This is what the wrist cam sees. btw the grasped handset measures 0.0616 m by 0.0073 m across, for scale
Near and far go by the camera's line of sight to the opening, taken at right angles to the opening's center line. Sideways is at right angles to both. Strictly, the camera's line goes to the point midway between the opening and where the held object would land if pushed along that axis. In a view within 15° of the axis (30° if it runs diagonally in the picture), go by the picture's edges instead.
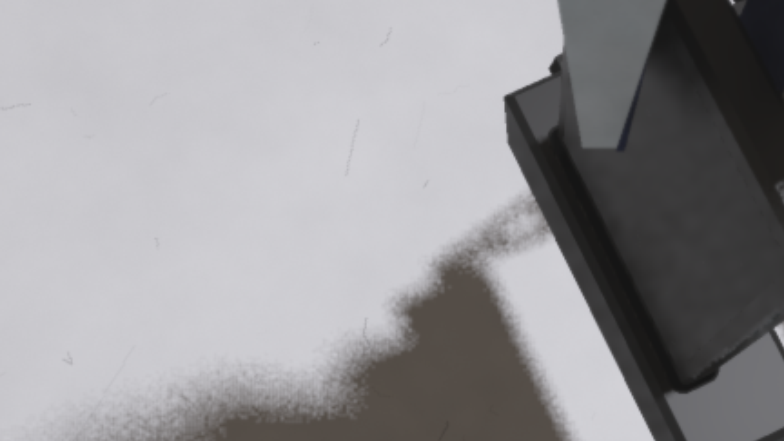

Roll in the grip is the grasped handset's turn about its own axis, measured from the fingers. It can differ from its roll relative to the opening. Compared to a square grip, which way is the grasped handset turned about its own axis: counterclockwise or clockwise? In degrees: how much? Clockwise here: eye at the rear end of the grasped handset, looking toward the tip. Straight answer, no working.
counterclockwise, 25 degrees
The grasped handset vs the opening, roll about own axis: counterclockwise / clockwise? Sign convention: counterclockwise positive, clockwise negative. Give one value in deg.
0
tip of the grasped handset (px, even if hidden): (633, 251)
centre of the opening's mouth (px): (631, 251)
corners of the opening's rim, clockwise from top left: (546, 132), (587, 114), (720, 374), (677, 395)
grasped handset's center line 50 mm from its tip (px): (662, 176)
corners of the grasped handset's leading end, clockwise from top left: (562, 136), (583, 127), (706, 370), (685, 380)
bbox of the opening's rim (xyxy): [546, 114, 720, 395]
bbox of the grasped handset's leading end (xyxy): [562, 127, 706, 380]
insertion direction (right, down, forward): [0.00, 0.17, 0.98]
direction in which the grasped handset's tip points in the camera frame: [0.00, 0.17, 0.99]
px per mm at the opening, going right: 4.6
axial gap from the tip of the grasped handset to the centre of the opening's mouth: 2.2 mm
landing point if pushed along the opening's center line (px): (632, 253)
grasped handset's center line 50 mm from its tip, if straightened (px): (661, 175)
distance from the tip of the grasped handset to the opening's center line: 0.6 mm
